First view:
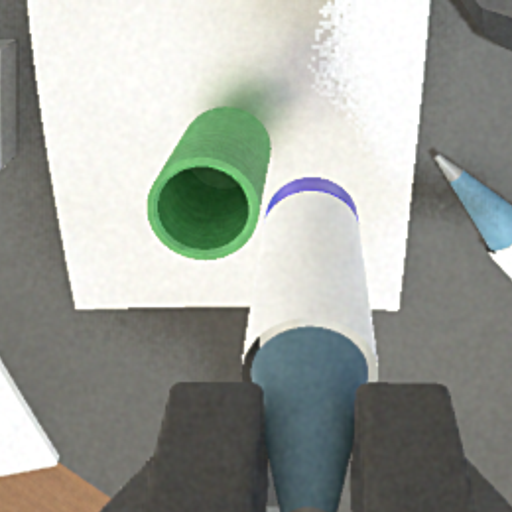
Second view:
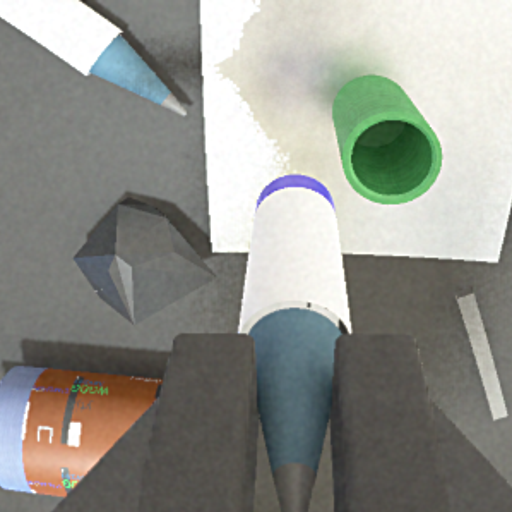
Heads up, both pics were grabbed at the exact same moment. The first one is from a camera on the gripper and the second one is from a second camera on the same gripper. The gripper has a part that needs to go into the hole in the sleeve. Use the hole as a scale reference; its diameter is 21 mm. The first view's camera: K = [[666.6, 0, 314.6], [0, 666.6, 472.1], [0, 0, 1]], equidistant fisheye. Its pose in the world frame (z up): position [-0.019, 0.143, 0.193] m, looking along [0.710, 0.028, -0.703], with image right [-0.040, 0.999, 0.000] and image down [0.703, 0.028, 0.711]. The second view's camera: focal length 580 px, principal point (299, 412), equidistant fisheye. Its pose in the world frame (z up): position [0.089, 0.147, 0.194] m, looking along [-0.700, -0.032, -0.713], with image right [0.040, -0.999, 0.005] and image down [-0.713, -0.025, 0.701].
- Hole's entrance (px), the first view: (202, 210)
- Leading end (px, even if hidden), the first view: (311, 217)
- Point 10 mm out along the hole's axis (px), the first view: (195, 228)
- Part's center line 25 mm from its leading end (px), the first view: (310, 277)
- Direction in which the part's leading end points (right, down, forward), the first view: [0.00, -0.71, 0.70]
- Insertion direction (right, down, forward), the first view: [0.00, -0.71, 0.70]
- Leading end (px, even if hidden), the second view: (295, 208)
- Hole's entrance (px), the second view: (392, 159)
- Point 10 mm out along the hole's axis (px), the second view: (398, 173)
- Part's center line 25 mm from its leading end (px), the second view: (294, 262)
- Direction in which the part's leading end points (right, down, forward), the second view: [-0.01, -0.70, 0.71]
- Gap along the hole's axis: 18.9 mm
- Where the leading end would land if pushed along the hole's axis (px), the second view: (295, 178)
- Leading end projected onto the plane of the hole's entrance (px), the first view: (312, 184)

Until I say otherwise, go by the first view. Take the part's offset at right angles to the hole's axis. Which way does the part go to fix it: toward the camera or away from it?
Away from the camera, 11.3 mm.

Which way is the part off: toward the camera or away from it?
Toward the camera, 11.3 mm.
